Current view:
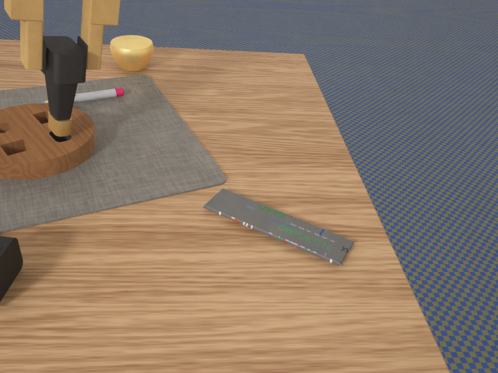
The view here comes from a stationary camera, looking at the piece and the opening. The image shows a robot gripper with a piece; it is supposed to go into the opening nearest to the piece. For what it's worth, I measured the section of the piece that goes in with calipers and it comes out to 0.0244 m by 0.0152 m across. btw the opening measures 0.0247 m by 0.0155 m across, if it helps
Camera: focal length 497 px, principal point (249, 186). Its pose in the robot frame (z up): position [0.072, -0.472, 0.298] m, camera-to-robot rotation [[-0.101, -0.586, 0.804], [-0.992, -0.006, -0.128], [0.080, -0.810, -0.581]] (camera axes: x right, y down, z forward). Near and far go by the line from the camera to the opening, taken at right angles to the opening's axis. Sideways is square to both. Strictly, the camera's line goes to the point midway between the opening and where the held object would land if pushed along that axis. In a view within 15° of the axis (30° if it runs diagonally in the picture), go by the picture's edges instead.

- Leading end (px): (59, 130)
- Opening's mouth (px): (60, 135)
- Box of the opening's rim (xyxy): [49, 128, 71, 142]
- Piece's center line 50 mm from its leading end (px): (60, 81)
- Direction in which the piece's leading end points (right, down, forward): [-0.22, 0.82, 0.52]
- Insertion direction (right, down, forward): [-0.08, 0.81, 0.58]
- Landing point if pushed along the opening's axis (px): (60, 135)
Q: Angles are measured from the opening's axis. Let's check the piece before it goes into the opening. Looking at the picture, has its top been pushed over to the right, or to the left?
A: Right
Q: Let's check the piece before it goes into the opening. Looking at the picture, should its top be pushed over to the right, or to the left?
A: Left
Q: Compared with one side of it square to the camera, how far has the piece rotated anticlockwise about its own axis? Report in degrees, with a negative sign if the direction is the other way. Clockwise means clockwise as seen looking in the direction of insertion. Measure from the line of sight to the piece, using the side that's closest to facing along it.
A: 23
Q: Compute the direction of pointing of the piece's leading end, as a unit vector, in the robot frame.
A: [-0.04, 0.15, -0.99]
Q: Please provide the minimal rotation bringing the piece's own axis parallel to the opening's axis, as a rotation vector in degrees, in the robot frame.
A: [-9, -2, 0]
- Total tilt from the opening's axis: 9 degrees
